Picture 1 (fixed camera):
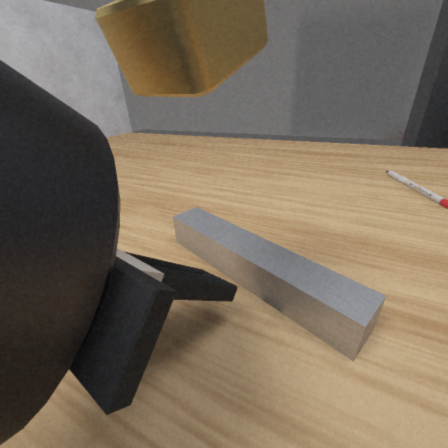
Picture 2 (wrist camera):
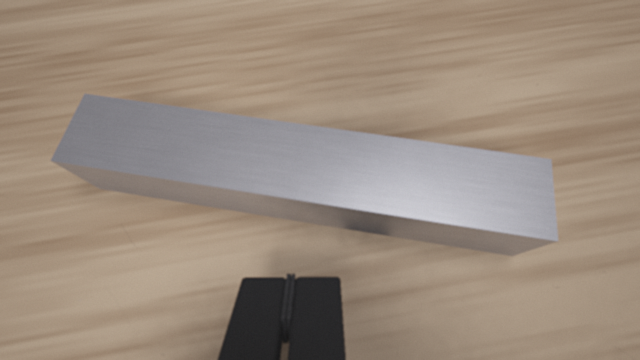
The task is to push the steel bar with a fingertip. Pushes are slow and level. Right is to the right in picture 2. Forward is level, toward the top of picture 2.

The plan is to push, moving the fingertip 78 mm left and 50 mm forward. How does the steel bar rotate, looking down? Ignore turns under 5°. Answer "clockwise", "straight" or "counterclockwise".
clockwise
